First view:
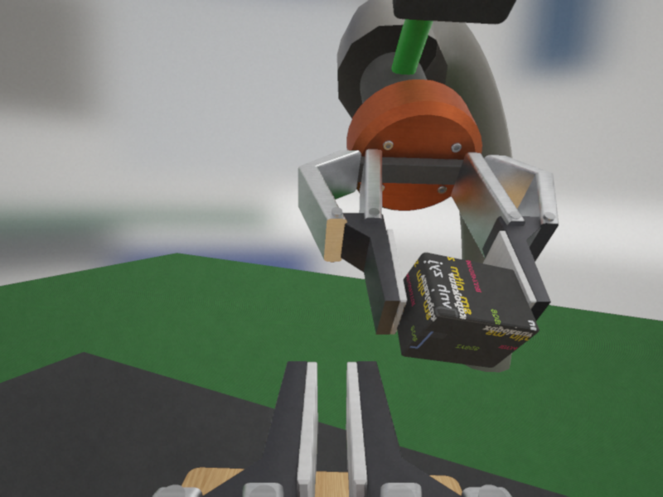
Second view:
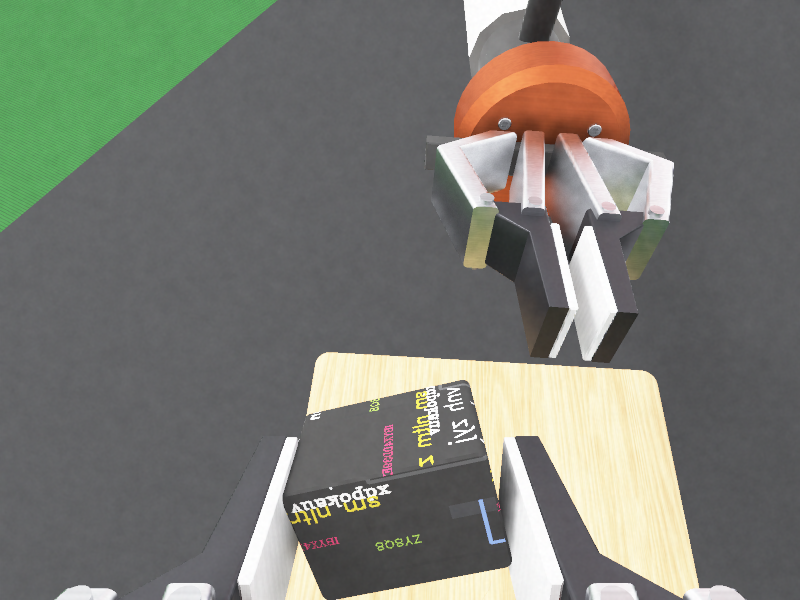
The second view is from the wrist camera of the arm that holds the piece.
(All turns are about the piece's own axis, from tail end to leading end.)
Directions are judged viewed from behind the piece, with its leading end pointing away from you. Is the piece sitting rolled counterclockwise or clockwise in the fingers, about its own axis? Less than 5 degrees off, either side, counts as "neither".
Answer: Counterclockwise

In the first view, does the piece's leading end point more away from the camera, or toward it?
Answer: Toward
